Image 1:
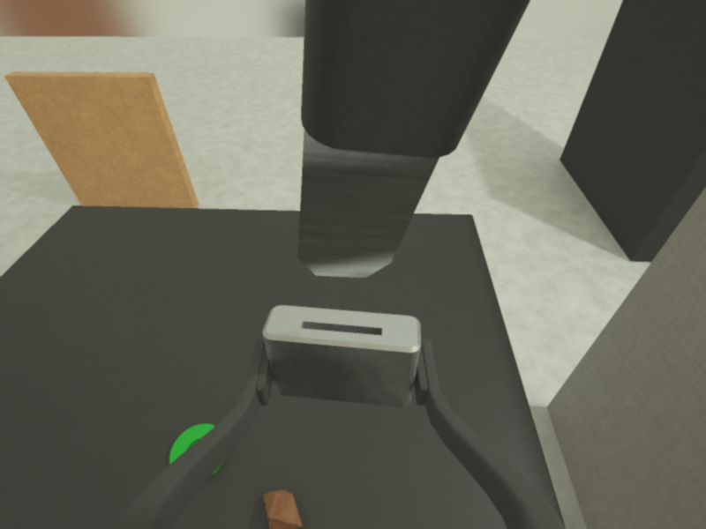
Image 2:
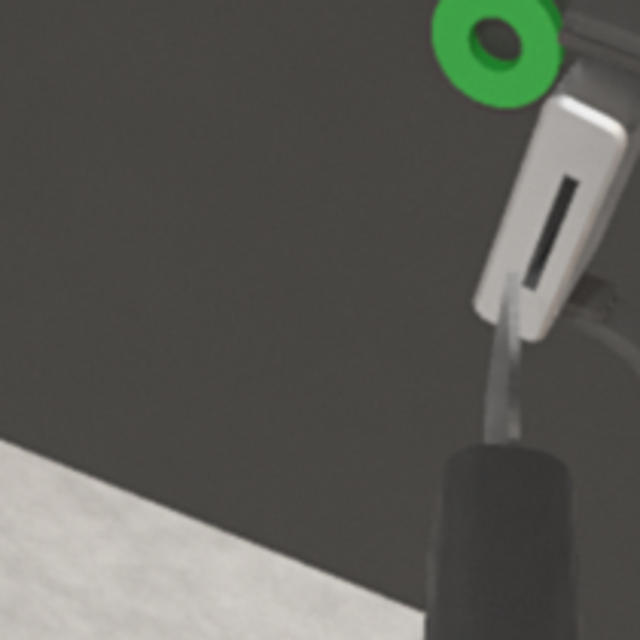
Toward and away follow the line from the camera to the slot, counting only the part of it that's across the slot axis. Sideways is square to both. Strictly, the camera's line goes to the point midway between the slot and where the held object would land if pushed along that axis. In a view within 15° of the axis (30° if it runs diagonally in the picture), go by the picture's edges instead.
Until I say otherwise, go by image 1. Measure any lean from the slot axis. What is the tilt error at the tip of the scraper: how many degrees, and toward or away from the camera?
19.9° away from the camera
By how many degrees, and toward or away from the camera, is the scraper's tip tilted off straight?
19.9 degrees, away from the camera.
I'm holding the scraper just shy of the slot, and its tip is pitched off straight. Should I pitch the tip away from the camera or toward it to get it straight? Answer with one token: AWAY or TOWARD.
TOWARD
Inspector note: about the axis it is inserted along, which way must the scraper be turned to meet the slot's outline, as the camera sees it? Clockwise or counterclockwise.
clockwise
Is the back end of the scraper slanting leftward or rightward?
It slants rightward.
